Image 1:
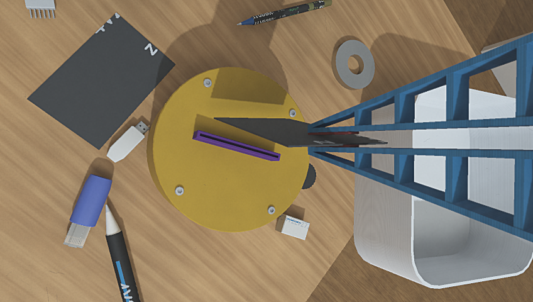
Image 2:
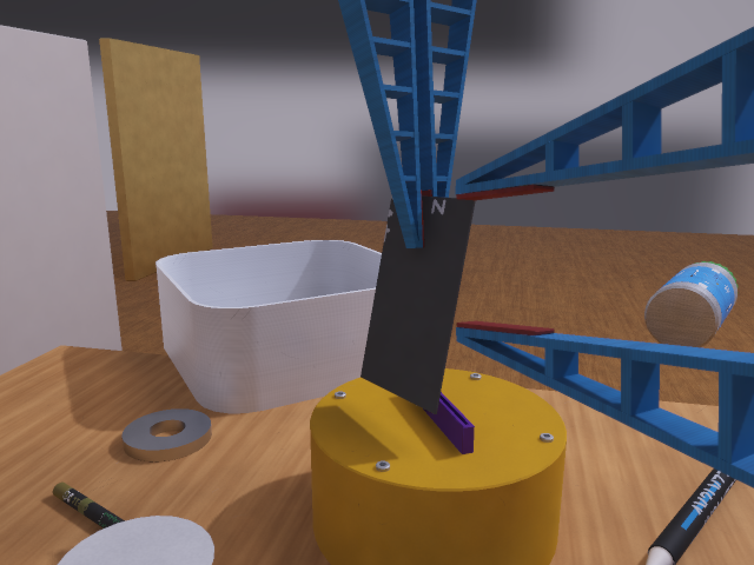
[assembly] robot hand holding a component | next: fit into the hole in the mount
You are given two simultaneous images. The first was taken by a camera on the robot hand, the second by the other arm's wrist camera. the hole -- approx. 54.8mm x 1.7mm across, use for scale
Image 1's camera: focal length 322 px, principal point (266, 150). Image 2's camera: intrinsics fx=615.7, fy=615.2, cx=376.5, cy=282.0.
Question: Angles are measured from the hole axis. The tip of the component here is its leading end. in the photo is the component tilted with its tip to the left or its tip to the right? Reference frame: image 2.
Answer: left
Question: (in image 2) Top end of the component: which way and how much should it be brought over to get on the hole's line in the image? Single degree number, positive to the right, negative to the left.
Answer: -9°
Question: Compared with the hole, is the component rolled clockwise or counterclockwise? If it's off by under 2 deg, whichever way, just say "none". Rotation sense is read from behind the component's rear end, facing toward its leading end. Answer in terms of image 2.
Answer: counterclockwise
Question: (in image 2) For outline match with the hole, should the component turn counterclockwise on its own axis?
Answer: no
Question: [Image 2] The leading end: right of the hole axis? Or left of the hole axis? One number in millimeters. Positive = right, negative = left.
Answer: -19.1
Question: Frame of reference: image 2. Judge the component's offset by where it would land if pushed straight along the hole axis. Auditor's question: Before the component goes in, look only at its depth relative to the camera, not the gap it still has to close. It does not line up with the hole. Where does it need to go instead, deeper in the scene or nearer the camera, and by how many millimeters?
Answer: Deeper in the scene, 4.4 mm
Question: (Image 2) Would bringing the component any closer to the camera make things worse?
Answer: Yes
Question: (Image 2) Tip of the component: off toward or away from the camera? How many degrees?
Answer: Toward, 12°
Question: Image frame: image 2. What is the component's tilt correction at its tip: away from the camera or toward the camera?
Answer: The tip needs 12° away from the camera.
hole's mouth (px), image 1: (241, 146)
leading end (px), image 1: (253, 118)
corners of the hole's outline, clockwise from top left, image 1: (201, 133), (277, 155), (277, 157), (200, 136)
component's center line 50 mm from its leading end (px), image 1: (295, 130)
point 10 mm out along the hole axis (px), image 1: (246, 145)
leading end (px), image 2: (395, 394)
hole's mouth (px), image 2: (439, 395)
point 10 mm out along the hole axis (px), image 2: (440, 374)
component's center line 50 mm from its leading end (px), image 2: (415, 280)
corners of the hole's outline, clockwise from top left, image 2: (415, 372), (418, 372), (468, 423), (464, 424)
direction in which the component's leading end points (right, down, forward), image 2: [-0.17, 0.98, 0.06]
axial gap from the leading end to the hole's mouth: 2.0 mm
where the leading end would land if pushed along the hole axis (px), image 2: (395, 398)
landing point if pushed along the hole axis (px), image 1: (252, 118)
